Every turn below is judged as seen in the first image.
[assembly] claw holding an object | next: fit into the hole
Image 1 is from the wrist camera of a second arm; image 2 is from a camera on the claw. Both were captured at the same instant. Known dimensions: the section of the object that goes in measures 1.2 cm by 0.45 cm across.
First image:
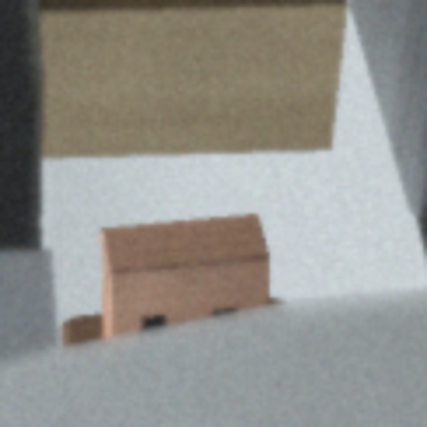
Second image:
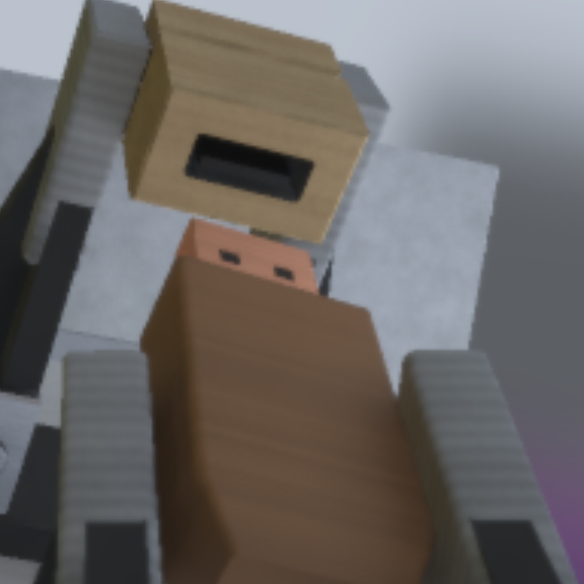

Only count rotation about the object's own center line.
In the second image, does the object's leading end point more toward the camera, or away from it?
away

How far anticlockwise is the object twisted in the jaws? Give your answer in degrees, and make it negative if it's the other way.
19
